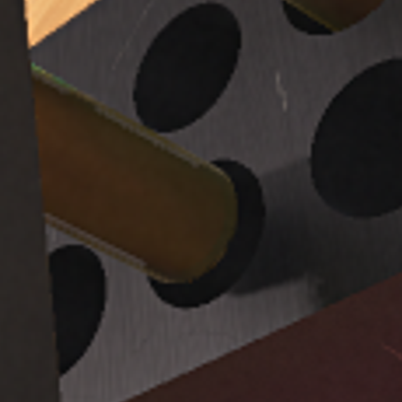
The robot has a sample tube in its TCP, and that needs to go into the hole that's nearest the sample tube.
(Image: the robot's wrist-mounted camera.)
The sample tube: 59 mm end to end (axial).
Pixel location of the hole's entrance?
(202, 232)

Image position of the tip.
(193, 226)

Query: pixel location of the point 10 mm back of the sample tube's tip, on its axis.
(122, 189)

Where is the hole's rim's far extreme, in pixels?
(158, 208)

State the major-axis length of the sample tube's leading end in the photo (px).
114

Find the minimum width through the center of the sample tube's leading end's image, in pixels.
78

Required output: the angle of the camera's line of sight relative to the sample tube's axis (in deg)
49

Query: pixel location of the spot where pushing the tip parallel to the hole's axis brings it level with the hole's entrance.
(226, 244)

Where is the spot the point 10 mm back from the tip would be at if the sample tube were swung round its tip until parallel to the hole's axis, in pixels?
(121, 187)

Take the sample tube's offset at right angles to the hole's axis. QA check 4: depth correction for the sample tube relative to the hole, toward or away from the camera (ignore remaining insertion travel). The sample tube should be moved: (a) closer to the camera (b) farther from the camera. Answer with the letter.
b

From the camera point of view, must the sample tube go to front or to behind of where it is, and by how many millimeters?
To behind, 4 mm

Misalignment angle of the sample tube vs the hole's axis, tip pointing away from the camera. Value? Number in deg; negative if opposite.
+2

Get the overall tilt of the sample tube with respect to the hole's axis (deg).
2
